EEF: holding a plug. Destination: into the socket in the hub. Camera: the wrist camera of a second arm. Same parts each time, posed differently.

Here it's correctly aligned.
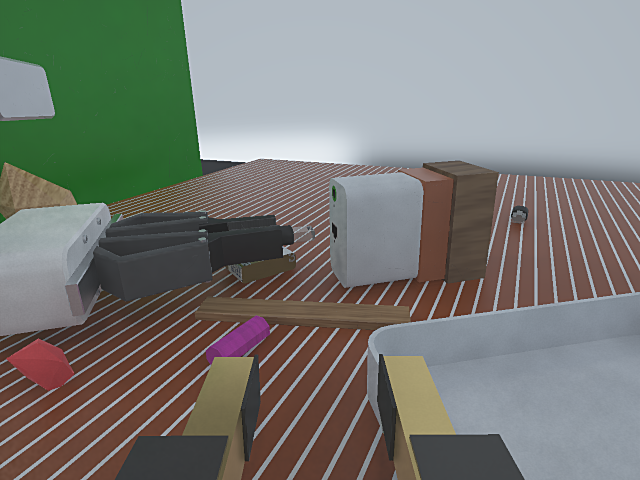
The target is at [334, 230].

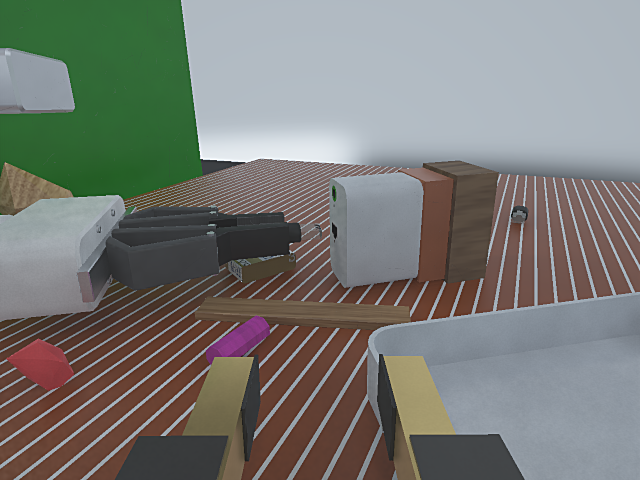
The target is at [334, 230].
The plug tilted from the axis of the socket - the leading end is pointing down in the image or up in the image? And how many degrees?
Down, 2 degrees
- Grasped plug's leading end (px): [320, 230]

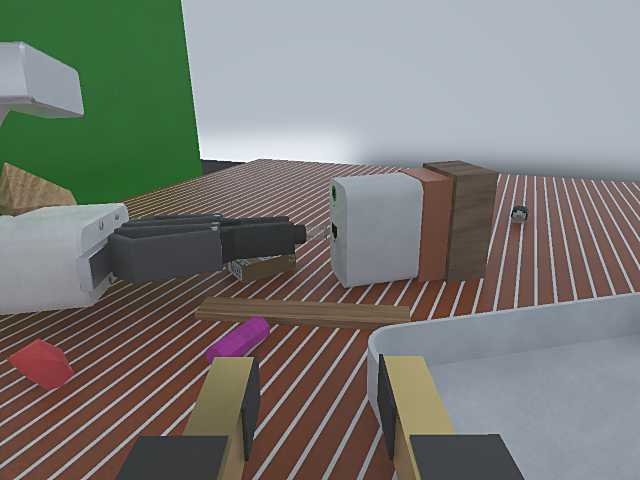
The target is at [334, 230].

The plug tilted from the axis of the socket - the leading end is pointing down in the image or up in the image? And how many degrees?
Down, 2 degrees
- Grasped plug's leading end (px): [325, 232]

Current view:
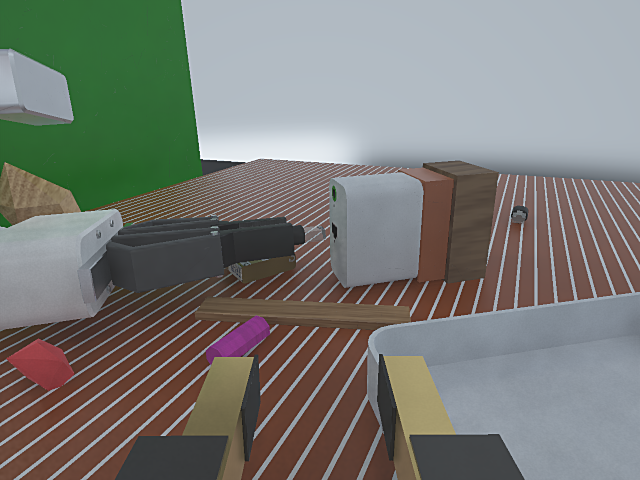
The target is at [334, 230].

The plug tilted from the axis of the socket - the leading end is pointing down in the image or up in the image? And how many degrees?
0 degrees
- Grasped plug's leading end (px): [323, 232]

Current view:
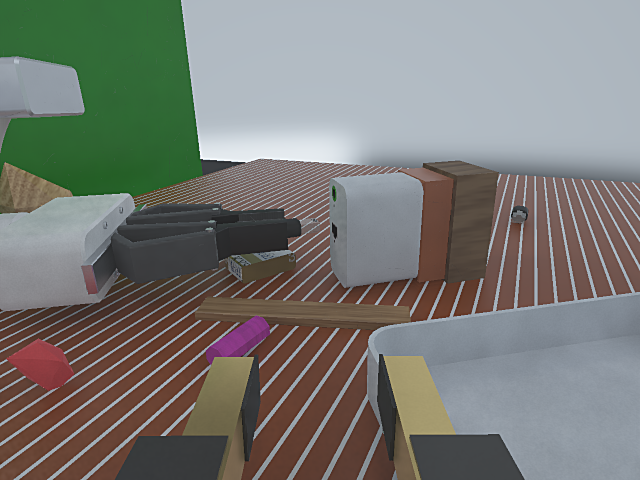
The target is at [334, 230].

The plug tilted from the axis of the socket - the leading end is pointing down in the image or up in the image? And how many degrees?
Up, 2 degrees
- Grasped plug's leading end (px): [317, 224]

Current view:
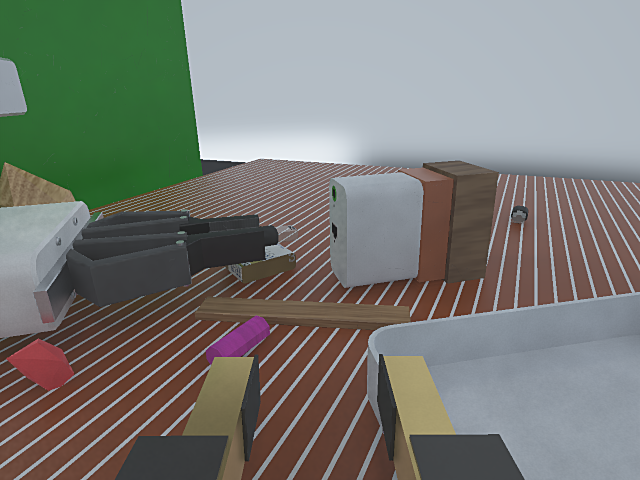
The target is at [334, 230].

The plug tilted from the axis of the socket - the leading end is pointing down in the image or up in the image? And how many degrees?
Up, 2 degrees
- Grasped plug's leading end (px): [294, 231]

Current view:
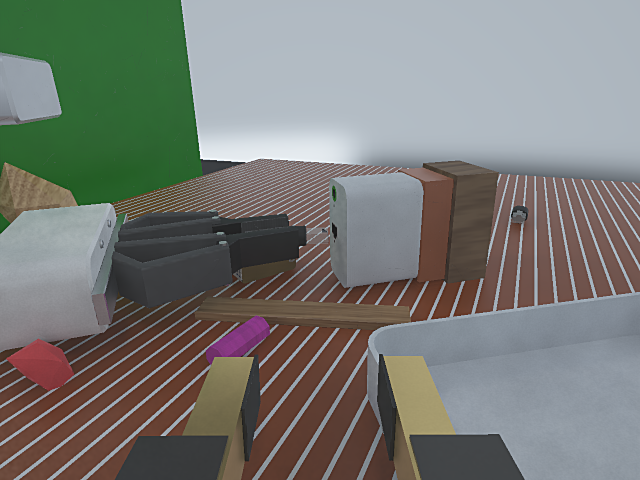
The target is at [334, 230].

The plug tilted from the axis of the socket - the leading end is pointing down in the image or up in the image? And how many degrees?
Down, 4 degrees
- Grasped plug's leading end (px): [327, 234]

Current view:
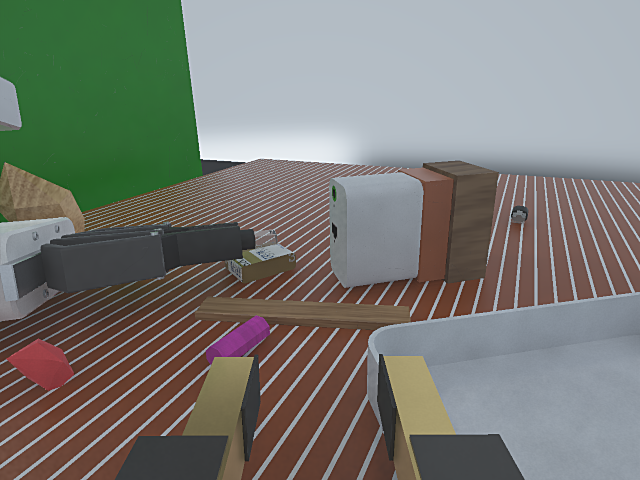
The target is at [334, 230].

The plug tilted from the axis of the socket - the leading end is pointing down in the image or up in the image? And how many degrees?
0 degrees
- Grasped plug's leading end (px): [275, 236]
